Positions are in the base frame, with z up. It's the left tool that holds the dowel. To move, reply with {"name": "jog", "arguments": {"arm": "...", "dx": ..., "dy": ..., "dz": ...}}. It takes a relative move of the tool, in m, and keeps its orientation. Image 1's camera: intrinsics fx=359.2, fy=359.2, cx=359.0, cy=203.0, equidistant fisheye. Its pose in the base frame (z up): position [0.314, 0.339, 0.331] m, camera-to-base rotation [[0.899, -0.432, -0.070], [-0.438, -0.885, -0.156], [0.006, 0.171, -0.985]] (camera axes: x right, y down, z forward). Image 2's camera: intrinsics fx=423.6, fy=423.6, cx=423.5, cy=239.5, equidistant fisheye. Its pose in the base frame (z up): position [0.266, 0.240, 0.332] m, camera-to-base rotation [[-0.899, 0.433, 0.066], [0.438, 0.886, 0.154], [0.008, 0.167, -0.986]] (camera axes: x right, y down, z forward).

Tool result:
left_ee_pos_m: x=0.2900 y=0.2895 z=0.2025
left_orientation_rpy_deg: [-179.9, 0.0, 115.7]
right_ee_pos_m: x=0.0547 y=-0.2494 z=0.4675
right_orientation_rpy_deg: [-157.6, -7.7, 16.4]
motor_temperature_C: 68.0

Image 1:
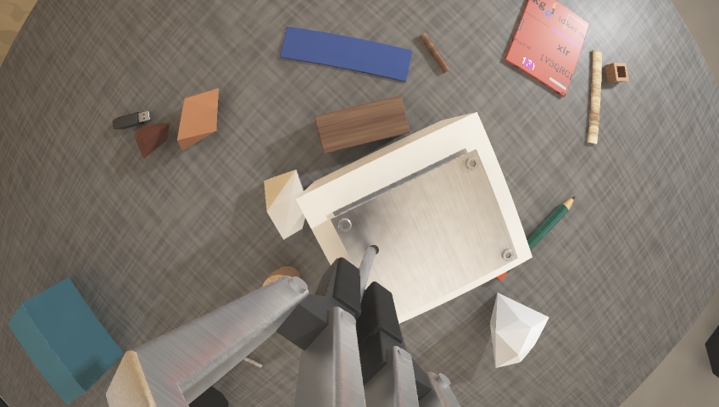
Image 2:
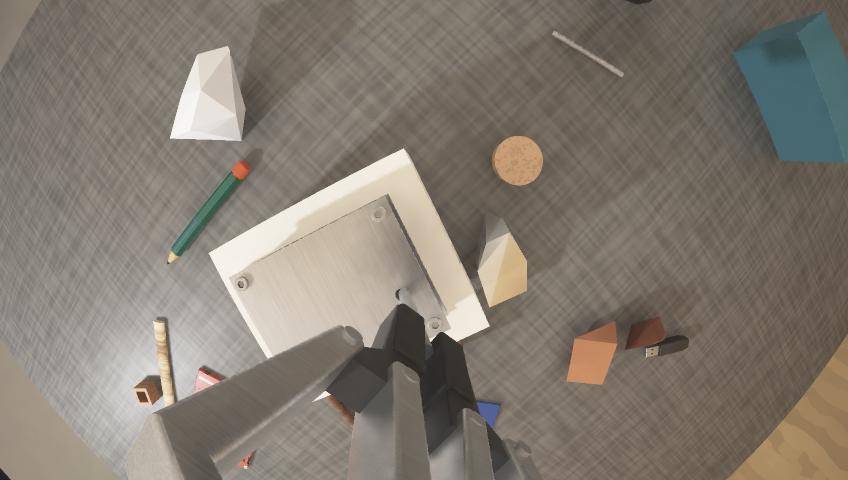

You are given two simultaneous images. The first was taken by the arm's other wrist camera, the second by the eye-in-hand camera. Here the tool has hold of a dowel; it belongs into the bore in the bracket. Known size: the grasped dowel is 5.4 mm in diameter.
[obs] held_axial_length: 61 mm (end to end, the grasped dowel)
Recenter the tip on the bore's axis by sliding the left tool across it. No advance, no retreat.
{"name": "jog", "arguments": {"arm": "left", "dx": 0.0015, "dy": 0.0000, "dz": 0.0000}}

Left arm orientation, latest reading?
[-179.9, 0.0, 115.7]

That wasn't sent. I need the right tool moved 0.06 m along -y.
{"name": "jog", "arguments": {"arm": "right", "dx": 0.0000, "dy": -0.0600, "dz": 0.0000}}
